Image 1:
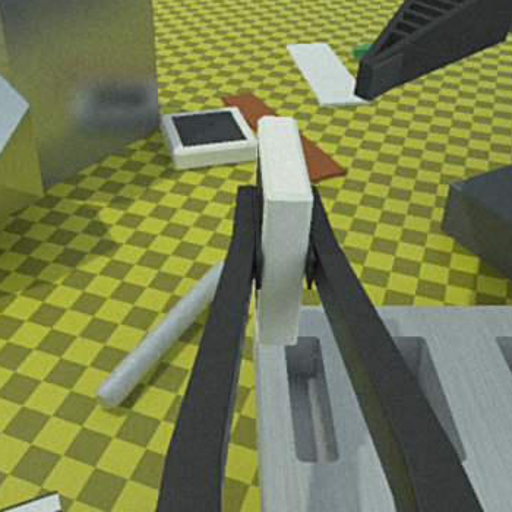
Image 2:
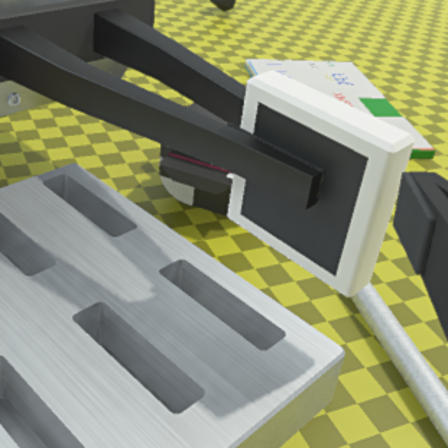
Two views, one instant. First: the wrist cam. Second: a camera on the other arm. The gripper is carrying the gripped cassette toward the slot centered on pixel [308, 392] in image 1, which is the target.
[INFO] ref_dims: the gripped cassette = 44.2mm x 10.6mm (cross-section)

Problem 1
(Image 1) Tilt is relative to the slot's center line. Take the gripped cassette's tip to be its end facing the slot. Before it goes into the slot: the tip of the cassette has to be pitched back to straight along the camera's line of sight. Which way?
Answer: Away from the lens
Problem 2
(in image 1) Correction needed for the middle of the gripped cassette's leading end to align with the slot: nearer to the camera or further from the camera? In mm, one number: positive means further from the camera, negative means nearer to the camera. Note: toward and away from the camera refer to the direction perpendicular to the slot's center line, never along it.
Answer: -13.8
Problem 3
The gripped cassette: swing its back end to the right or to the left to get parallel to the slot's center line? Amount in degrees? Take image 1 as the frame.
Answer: Left, 1°
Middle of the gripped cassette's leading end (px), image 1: (271, 294)
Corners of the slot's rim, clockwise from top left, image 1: (283, 336), (319, 336), (340, 462), (296, 462)
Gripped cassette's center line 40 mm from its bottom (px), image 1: (281, 172)
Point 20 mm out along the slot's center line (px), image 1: (313, 342)
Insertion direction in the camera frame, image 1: [0.00, 0.84, 0.54]
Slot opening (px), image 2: (219, 301)
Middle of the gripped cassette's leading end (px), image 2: (294, 250)
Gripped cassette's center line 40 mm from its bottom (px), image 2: (322, 126)
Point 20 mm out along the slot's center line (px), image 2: (226, 248)
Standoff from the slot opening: 23.7 mm
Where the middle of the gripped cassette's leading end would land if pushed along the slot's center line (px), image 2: (281, 313)
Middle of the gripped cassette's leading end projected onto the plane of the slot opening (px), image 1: (268, 352)
